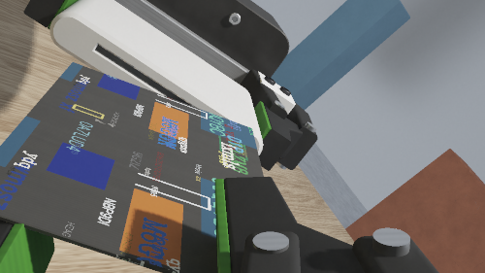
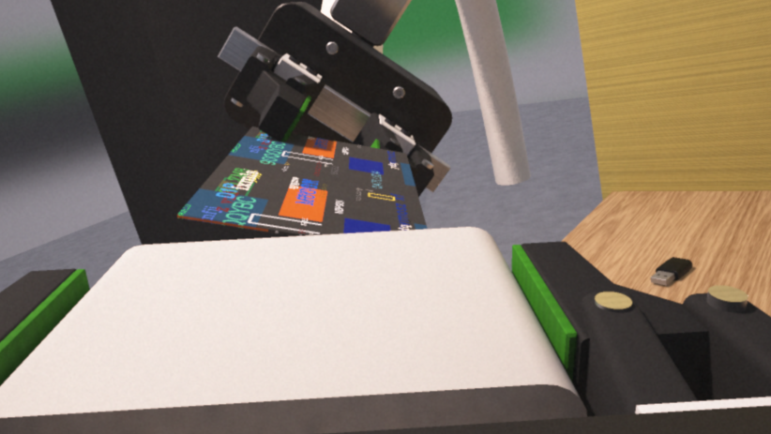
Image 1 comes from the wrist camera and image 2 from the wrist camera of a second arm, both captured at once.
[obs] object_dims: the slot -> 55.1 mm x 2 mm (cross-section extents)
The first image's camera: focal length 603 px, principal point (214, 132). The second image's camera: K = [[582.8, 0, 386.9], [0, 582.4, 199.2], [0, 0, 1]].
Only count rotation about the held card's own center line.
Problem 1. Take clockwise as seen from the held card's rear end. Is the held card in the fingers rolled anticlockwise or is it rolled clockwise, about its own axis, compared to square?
Clockwise
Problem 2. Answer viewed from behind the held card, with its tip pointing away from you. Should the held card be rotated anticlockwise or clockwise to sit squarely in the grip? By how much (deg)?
Anticlockwise, 23°
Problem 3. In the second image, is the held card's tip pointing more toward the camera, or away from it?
Toward
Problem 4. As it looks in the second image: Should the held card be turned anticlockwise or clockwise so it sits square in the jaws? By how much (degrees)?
Clockwise, 23°
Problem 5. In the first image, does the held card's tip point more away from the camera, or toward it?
Away
